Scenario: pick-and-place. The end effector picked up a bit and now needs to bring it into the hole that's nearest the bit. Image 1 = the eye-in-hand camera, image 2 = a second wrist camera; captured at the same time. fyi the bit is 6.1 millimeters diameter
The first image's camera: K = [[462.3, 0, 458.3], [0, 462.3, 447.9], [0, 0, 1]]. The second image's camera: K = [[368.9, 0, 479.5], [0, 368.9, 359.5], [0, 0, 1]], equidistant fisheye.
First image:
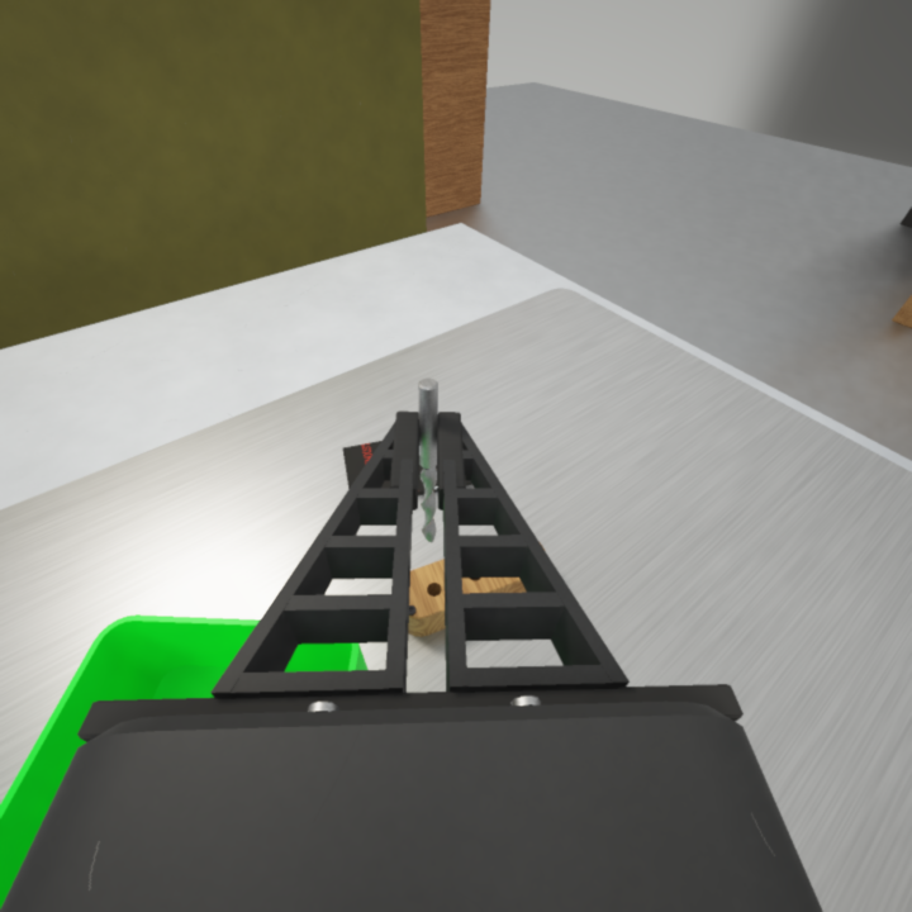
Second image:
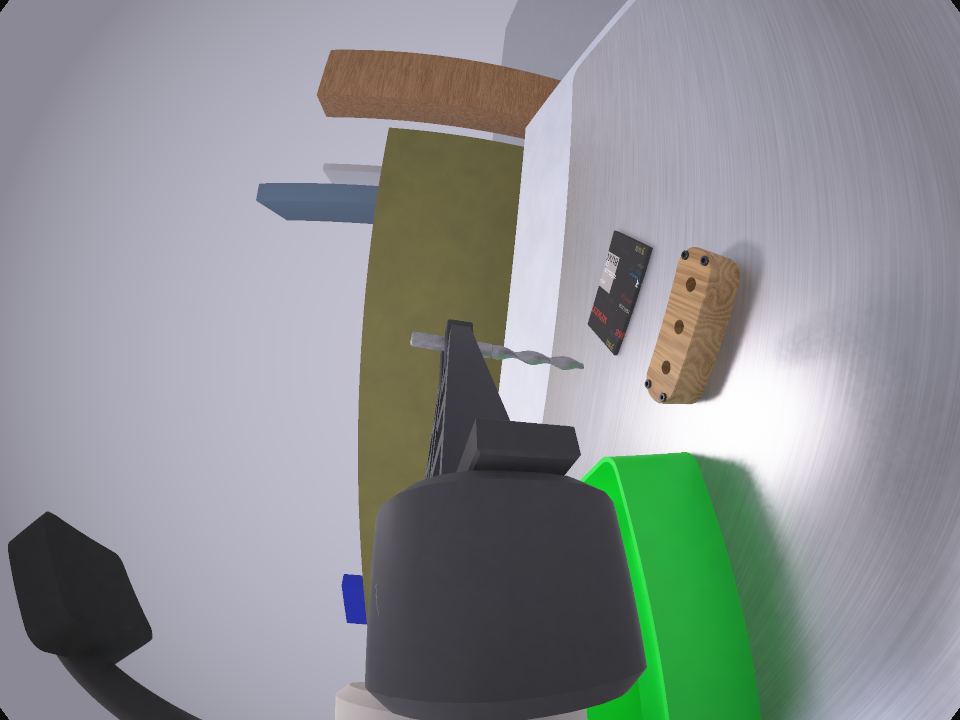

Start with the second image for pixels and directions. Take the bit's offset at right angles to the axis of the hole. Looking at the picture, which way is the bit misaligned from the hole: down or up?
Down
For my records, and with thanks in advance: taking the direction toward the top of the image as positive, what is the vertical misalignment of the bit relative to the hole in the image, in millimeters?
-2.7 mm
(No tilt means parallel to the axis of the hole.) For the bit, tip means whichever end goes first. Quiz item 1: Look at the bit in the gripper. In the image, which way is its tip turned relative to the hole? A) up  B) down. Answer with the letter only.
B
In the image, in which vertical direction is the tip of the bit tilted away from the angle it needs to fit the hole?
Down
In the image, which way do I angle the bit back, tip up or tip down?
Tip up
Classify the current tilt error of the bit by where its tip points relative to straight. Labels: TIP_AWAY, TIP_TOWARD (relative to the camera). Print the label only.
TIP_TOWARD
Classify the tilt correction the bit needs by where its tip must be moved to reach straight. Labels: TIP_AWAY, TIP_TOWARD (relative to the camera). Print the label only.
TIP_AWAY
